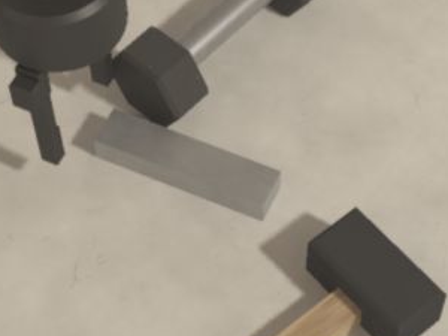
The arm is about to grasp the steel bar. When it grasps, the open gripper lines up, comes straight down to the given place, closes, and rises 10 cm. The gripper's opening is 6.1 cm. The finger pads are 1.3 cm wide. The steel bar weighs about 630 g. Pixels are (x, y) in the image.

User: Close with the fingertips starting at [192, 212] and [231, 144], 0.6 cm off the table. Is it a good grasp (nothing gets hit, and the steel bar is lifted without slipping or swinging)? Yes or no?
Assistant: Yes
